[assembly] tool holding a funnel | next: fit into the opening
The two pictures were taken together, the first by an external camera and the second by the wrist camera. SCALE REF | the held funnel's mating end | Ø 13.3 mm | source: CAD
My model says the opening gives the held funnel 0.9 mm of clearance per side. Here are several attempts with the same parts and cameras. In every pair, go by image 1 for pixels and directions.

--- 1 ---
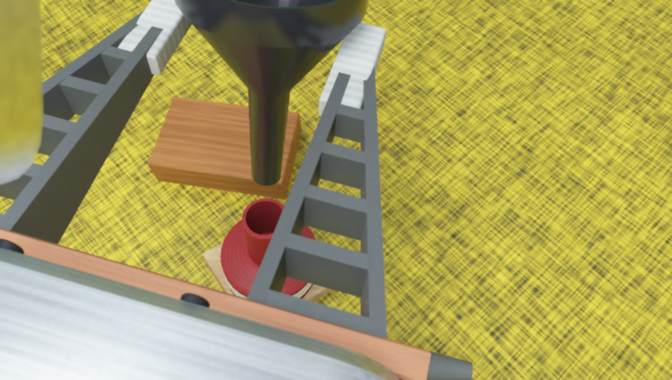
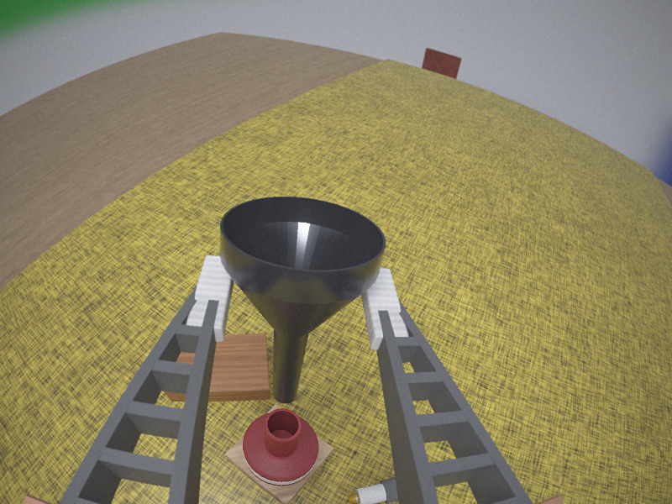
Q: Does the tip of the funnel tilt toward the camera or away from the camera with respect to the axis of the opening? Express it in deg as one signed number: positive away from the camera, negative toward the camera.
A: -10
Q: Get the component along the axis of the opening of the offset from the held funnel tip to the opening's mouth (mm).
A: 22 mm

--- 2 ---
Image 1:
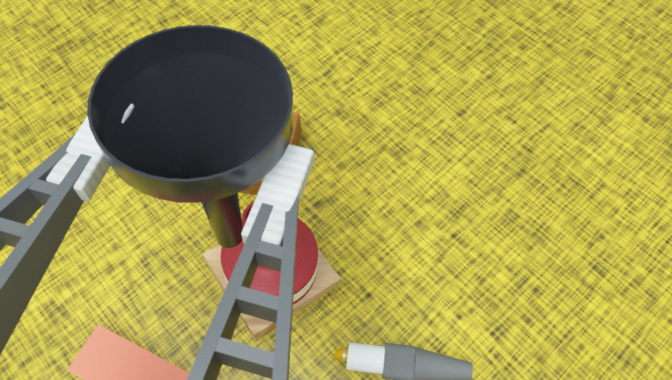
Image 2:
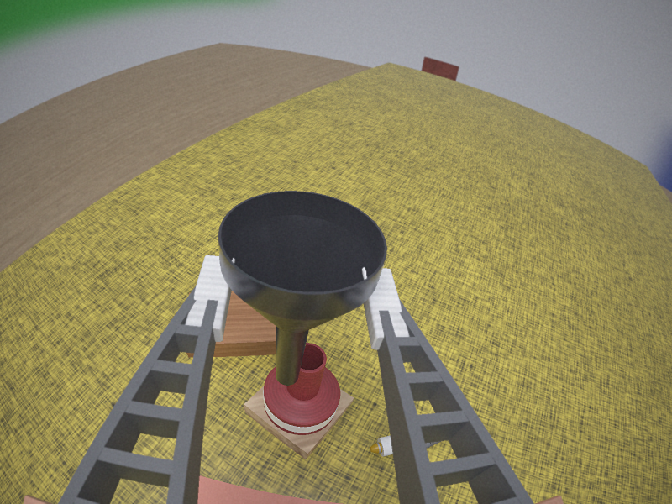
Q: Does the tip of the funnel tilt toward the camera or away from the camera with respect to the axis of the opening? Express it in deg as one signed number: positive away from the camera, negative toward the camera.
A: 0
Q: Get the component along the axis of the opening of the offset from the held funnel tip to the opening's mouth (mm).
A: 0 mm

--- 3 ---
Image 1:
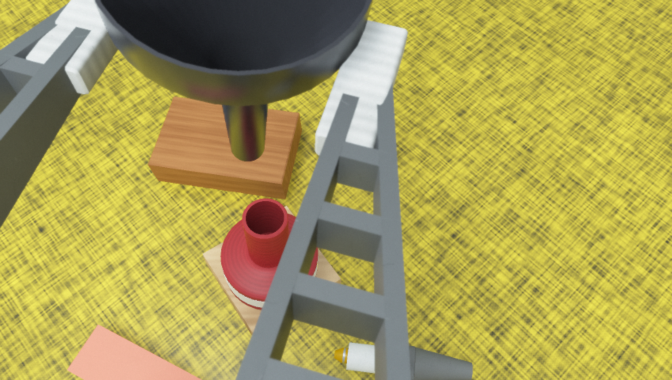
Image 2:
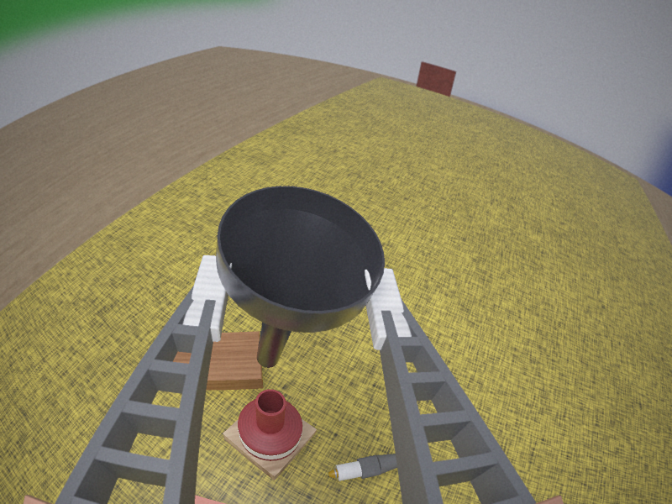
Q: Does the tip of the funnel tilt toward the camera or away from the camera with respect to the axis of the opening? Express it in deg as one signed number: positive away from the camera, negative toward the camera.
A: 10
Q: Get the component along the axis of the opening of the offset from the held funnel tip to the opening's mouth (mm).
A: 49 mm

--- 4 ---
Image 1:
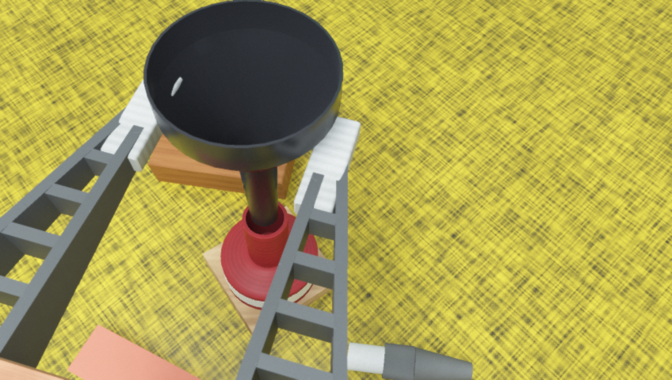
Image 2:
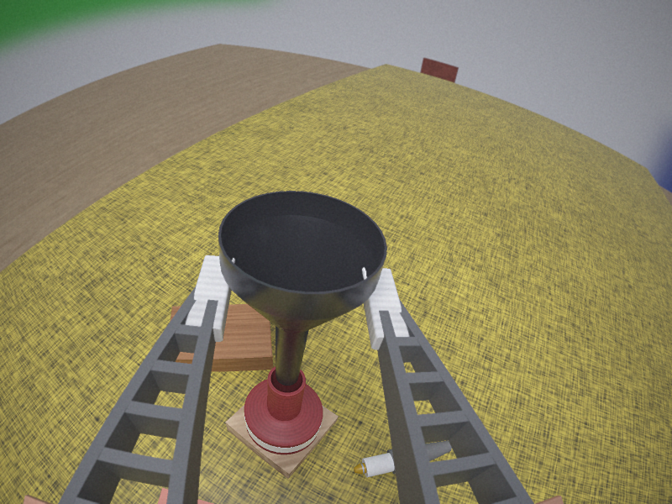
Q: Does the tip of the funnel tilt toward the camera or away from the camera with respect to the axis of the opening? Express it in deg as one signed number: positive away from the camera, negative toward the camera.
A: 0
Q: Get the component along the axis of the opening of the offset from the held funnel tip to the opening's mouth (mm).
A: 3 mm

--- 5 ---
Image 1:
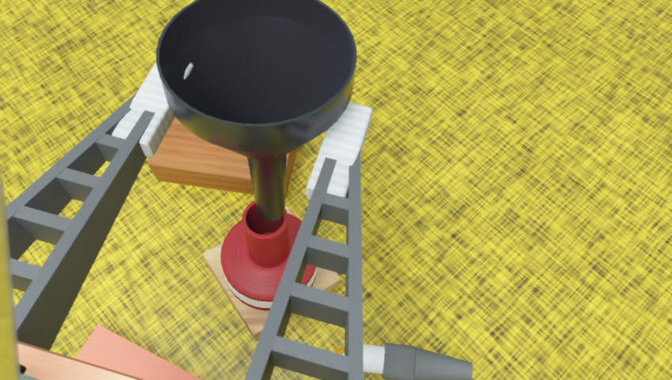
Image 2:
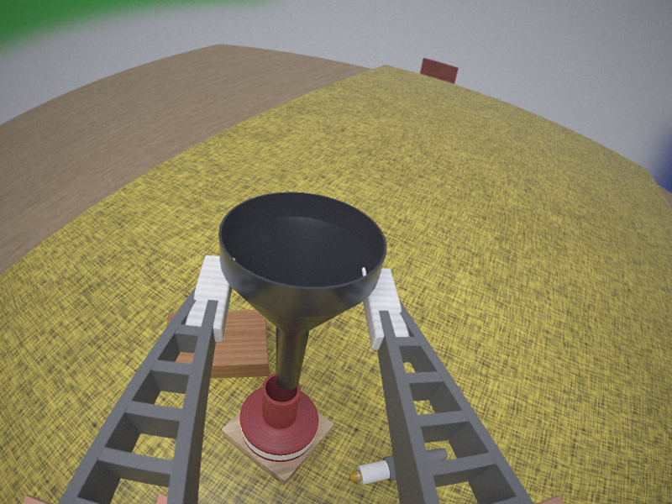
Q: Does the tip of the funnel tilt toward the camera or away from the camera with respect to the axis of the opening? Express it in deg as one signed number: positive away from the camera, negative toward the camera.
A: -2
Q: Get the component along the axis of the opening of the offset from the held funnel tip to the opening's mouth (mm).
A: 6 mm
